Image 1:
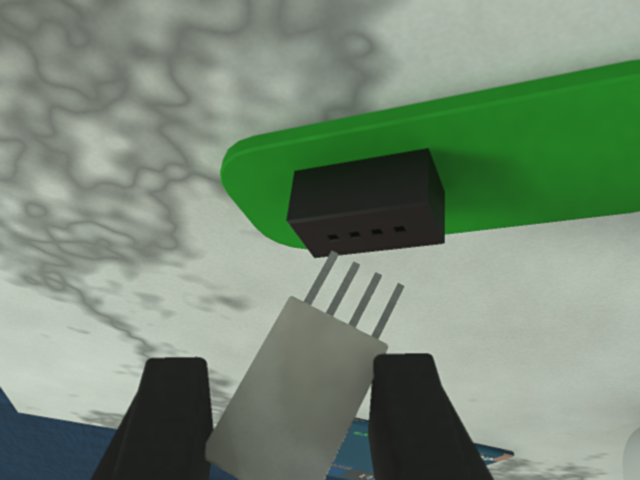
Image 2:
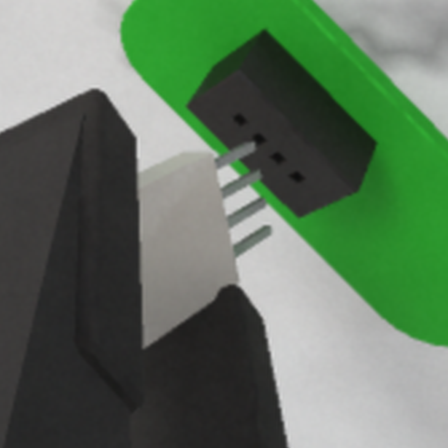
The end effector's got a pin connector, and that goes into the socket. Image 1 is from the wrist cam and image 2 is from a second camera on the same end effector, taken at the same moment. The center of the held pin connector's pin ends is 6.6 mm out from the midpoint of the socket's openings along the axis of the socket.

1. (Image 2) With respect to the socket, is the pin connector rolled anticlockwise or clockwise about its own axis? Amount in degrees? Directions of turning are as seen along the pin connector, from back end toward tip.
24° clockwise
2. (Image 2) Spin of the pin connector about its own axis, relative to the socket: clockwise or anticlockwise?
Clockwise
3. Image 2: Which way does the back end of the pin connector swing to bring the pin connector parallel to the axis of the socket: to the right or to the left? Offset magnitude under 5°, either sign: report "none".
Right
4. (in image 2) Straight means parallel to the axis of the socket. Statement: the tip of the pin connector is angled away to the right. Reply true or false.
true
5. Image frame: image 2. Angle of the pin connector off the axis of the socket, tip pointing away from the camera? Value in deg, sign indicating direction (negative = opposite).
+10
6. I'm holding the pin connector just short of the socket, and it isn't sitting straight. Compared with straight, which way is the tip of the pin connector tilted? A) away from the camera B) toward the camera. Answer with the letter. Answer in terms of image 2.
A
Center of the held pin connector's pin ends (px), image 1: (367, 269)
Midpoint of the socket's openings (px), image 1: (365, 234)
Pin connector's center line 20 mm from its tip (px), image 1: (301, 395)
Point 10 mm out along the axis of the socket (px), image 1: (360, 293)
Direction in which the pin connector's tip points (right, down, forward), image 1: [0.47, -0.82, 0.34]
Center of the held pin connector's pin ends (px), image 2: (260, 187)
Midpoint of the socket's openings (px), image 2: (268, 149)
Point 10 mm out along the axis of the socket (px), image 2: (240, 203)
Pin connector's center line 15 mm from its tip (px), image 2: (177, 235)
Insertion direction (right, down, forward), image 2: [0.44, -0.53, 0.72]
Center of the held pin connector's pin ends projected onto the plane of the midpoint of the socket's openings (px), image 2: (278, 152)
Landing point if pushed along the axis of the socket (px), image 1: (370, 230)
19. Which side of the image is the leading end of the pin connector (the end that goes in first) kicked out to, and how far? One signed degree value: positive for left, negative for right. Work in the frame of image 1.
-22°
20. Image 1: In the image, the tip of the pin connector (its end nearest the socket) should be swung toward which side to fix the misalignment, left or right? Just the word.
left
